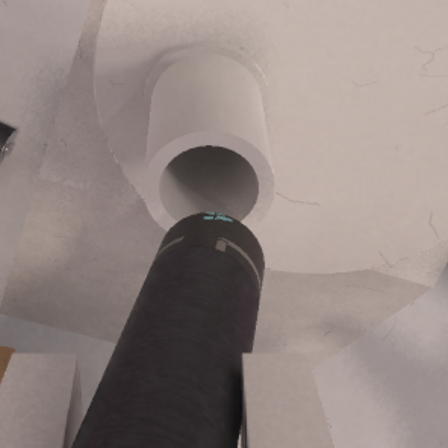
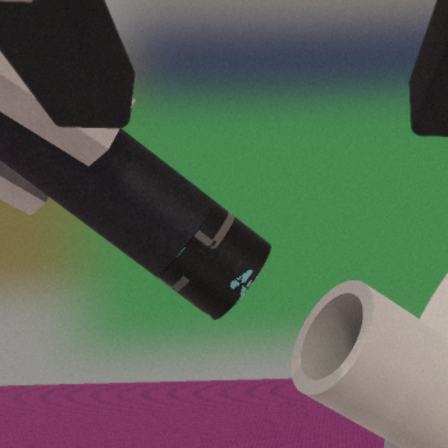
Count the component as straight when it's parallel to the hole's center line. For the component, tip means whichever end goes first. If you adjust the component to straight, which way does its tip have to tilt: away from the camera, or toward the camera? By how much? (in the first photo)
Toward the camera, 12 degrees
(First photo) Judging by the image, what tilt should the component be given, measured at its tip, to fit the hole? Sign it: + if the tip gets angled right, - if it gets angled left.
-8°
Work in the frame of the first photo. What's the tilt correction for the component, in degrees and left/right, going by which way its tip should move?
8° left
